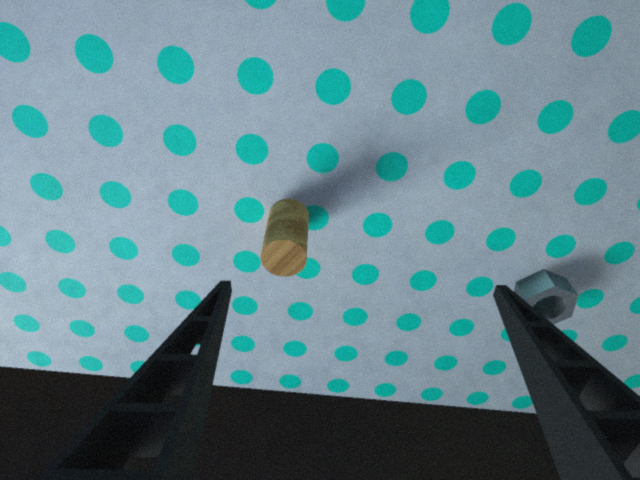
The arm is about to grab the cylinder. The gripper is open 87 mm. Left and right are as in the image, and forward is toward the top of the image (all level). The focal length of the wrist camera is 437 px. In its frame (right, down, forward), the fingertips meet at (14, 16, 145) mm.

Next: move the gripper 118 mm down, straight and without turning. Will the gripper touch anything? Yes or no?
Yes
